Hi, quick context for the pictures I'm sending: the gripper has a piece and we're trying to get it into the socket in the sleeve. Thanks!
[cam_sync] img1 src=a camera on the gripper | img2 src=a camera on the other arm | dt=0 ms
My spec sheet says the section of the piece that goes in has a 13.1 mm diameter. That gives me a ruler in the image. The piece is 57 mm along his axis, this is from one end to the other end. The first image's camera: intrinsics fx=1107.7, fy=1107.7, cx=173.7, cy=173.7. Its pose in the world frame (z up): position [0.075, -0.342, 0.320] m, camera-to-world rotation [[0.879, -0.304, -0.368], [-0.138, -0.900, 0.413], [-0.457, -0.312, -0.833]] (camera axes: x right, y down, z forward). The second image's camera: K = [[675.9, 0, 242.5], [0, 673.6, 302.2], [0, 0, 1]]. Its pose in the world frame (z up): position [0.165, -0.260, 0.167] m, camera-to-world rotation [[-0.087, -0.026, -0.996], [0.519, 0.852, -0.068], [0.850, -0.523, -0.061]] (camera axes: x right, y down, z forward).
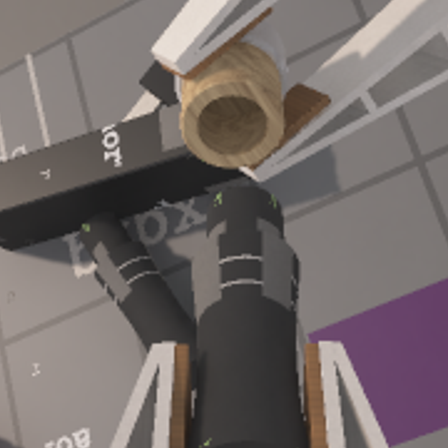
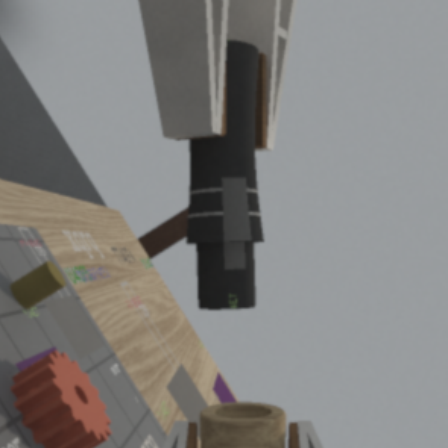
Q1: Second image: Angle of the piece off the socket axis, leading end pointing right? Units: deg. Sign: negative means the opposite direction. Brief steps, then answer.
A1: Leading end at (227, 308)
30 mm back along its center line: (223, 174)
If it were straight, that would be at (226, 173)
The difference has a component of 3.8 px left
At about 4.49 px/mm, that's 3.8 / 4.49 = 0.8 mm
Its rear end leans asin(0.8 / 30) = 2° that way, so its leading end points right
Answer: 2

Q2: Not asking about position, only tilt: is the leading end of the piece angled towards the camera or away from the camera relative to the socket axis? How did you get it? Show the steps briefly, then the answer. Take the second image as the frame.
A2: If it were straight, the piece would be seen about 85° from end-on
It's seen about 87° from end-on
Its rear end leans 87 - 85 = 2° away from the camera, so its leading end points towards the camera
Answer: towards

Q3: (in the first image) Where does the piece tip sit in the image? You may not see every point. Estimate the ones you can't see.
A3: (244, 213)

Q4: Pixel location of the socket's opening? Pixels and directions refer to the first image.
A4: (232, 126)

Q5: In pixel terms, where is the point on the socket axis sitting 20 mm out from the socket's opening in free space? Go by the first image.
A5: (234, 186)

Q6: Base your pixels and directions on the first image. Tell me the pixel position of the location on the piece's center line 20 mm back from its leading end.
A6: (246, 293)

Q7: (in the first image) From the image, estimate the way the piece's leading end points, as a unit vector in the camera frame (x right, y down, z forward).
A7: [0.04, -0.60, 0.80]

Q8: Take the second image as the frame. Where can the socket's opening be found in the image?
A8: (242, 411)

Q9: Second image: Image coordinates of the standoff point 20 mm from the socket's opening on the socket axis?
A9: (242, 324)

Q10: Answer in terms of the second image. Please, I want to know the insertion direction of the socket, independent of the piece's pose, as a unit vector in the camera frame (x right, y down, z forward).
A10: [0.00, 1.00, 0.08]

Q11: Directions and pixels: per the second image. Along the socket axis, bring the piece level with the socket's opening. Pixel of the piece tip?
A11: (227, 411)

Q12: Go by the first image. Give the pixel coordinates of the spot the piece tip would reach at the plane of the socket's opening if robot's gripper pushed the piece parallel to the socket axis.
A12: (241, 139)

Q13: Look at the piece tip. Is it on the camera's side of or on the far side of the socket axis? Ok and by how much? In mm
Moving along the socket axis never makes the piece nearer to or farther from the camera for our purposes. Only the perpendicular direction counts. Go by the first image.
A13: 3.2 mm to the far side

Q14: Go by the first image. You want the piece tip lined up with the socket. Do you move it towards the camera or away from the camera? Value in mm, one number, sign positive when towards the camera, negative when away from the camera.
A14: 3.2

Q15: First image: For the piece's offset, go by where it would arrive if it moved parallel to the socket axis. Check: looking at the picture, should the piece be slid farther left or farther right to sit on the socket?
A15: Farther left

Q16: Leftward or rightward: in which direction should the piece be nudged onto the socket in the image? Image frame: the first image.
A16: Leftward
